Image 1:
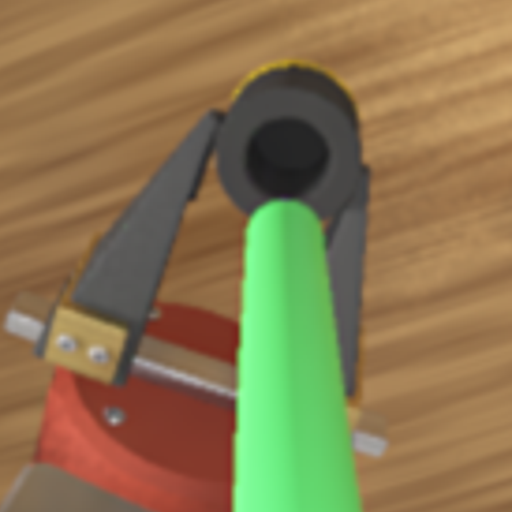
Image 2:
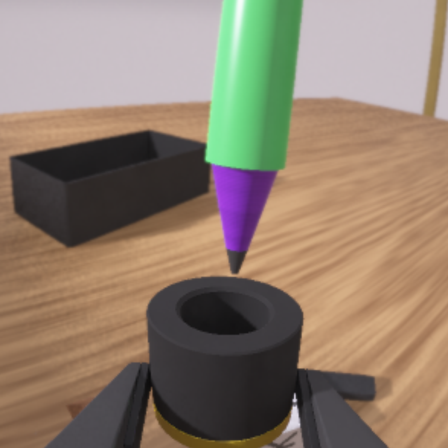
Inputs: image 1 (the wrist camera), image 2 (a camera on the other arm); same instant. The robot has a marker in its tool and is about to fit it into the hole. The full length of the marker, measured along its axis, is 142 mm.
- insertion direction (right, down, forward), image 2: [-0.07, 0.99, 0.13]
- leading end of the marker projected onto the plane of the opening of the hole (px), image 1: (286, 184)
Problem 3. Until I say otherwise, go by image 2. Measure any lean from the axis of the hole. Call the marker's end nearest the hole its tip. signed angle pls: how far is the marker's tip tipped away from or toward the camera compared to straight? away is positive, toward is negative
-3°
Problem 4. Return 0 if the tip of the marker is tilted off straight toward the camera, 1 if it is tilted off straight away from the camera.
0
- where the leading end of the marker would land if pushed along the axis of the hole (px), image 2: (232, 322)
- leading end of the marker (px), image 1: (284, 201)
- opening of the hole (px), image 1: (288, 160)
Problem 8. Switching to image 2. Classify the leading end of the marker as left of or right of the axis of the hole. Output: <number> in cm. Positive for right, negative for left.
0.1
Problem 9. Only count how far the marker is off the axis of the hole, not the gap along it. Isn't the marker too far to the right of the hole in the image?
Yes
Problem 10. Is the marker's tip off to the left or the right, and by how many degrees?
The left, 3°
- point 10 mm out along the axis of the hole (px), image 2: (226, 262)
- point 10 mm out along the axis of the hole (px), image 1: (286, 176)
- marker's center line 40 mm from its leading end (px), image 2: (259, 40)
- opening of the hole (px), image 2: (225, 308)
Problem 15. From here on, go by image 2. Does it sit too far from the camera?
No.
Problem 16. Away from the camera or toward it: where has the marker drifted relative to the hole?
Toward it
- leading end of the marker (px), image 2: (234, 273)
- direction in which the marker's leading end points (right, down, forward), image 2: [-0.11, 0.99, 0.07]
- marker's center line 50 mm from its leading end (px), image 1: (287, 306)
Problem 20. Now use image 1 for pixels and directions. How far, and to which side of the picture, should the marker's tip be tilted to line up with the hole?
3° to the right
